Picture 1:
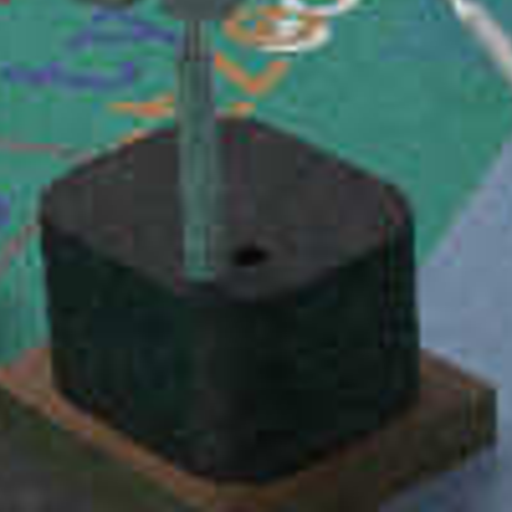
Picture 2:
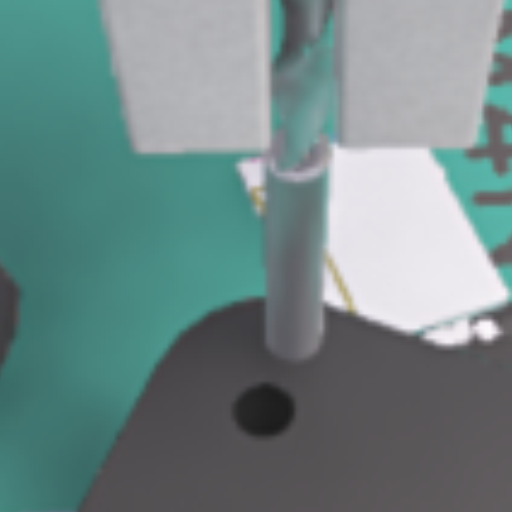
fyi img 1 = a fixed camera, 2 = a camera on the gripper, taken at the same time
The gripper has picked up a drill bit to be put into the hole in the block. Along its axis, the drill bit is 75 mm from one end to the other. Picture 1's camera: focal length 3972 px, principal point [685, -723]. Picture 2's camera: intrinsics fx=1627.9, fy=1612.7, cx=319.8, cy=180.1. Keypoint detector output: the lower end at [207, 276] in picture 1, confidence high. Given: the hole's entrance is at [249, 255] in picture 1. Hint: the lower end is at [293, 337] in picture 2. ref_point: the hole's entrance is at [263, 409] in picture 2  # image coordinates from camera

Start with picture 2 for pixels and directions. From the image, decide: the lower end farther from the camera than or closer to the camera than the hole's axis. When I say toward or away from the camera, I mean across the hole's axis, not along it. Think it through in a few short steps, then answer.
Picture 2: lower end at [293, 337], hole at [263, 409]
Picture 1: lower end at [207, 276], hole at [249, 255]
Let g be the gap along the axis, d the offset away from picture 2's camera, and s the offset to the right in picture 2
s ≈ 3.1 mm
In picture 2 it looks 6.7 mm out along the axis: 0.45 g + 0.89 d - 0.02 s = 6.7
In picture 1 it looks -2.3 mm out along the axis: 0.87 g - 0.44 d + 0.22 s = -2.3
Solving: g = 0.3 mm, d = 7.4 mm
Answer: farther
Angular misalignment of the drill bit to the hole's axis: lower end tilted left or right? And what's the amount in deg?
left, 1°
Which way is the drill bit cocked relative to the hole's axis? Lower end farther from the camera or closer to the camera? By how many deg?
farther, 3°
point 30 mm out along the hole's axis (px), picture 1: [237, 63]
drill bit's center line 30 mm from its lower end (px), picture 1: [195, 77]
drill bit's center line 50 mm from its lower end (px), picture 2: [300, 22]
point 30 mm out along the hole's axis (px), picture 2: [253, 236]
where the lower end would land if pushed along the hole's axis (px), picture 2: [293, 339]
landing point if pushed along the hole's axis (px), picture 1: [207, 278]
